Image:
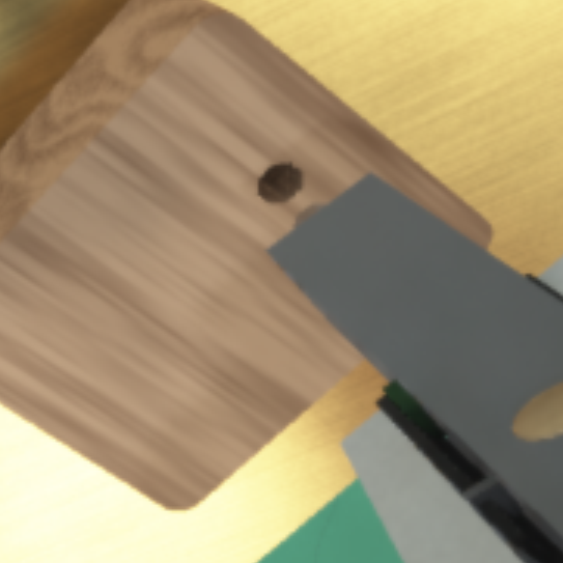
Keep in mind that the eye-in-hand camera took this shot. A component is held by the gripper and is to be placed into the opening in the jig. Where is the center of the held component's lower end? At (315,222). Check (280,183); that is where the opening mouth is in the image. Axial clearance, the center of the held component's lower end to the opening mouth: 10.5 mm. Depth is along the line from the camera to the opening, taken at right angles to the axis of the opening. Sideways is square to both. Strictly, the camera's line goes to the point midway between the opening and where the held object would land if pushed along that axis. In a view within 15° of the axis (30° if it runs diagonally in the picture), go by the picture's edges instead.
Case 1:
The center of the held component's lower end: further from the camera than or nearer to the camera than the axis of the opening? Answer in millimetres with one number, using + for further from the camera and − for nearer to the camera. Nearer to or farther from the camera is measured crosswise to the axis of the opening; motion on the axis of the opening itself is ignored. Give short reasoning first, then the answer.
Tip at (315,222), opening at (280,183)
Gap along the axis ≈ 10.5 mm
Pushed straight in, it lands at (259,177)
Its miss has a component of 18.7 px nearer to the camera
Scale that way ≈ 8.92 px/mm
Offset = 18.7 / 8.92 = 2.1 mm
Final answer: -2.1
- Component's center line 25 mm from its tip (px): (503,378)
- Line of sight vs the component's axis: 37°
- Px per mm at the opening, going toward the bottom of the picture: 11.1
